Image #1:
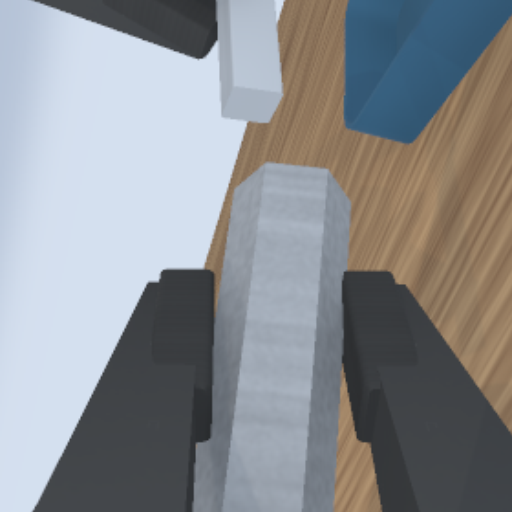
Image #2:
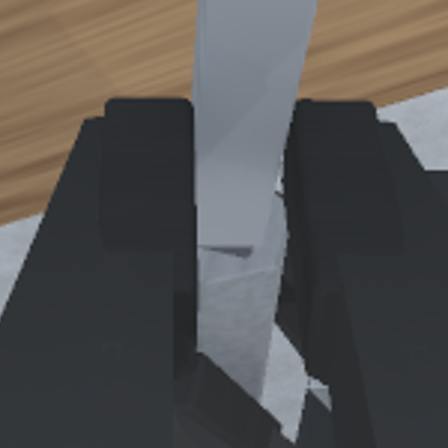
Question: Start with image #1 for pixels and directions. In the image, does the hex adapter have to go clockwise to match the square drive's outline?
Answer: Yes.

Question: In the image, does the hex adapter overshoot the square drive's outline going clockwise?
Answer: No.

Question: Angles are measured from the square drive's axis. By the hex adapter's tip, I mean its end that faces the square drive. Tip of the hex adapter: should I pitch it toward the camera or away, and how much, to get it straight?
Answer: Toward, 4°

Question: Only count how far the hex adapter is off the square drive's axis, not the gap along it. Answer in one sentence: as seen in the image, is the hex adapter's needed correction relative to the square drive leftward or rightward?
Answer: Its needed correction is leftward.

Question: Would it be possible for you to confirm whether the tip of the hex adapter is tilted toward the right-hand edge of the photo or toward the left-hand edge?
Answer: It is tilted toward the right-hand edge.

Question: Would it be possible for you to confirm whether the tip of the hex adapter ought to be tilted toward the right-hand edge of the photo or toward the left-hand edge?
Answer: It ought to be tilted toward the left-hand edge.

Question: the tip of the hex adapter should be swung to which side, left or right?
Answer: left

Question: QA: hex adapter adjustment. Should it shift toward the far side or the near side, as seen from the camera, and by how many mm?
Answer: Near side, 0.9 mm
